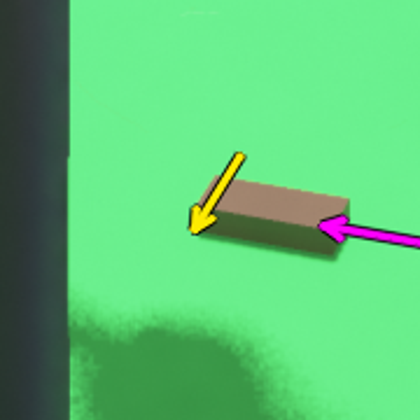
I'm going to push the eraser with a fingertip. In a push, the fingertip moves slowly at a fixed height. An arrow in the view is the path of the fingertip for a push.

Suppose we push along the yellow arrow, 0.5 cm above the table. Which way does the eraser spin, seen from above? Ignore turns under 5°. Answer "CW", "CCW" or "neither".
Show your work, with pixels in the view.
The push goes from (240, 156) to (194, 229).
In the view, it goes mostly down.
The center of mass is at (273, 214).
The push's line passes left of the center of mass.
Pushing down, left of the center of mass, turns it counterclockwise.
Answer: CCW
